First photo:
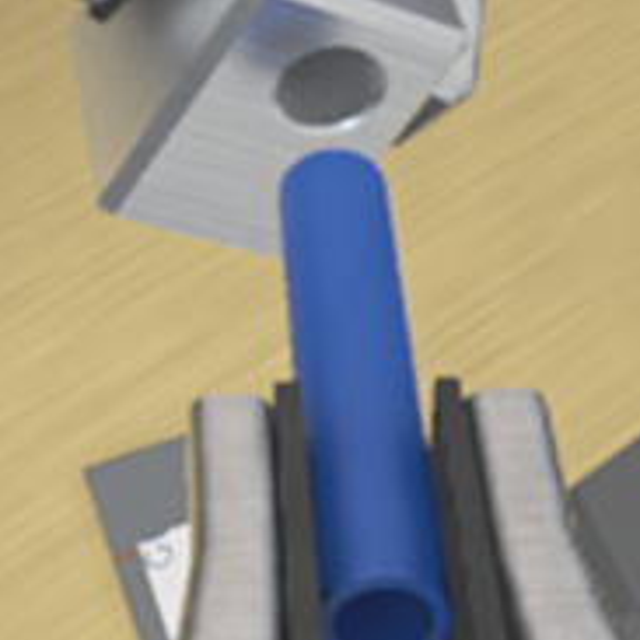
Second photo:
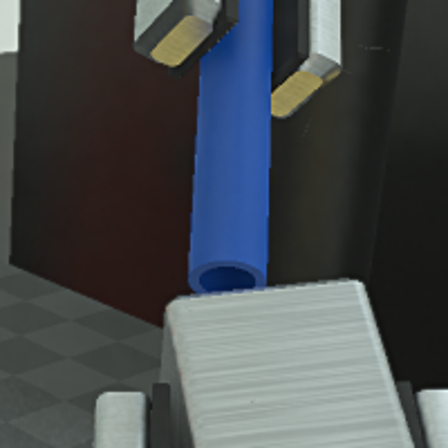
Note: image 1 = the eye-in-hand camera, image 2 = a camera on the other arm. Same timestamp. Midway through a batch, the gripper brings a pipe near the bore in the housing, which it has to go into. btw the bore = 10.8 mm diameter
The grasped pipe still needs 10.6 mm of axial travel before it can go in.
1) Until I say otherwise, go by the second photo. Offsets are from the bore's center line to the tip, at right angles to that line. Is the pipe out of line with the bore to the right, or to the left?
left
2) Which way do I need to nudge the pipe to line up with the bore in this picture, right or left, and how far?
Right, 1.0 mm
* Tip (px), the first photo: (332, 194)
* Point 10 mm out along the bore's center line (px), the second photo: (231, 267)
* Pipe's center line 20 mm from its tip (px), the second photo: (232, 162)
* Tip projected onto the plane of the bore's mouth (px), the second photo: (242, 345)
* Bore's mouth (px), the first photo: (330, 90)
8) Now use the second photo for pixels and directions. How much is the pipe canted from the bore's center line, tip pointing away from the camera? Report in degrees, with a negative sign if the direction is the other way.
3
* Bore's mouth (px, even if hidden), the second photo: (246, 329)
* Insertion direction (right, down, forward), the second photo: [0.20, 0.81, -0.55]
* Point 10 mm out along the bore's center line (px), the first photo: (351, 162)
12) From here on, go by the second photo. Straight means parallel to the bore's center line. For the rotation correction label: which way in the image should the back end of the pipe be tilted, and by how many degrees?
Left, 13°
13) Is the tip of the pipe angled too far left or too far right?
Too far left
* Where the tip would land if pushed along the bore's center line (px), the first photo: (310, 118)
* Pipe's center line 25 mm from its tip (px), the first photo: (352, 360)
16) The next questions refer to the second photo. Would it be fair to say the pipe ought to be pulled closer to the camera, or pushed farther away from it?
pulled
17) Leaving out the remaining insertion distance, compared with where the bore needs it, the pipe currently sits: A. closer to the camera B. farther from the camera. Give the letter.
B
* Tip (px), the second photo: (227, 281)
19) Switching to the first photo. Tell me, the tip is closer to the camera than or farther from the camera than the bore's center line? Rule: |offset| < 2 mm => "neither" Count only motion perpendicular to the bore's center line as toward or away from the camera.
Farther
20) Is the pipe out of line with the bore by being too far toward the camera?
No
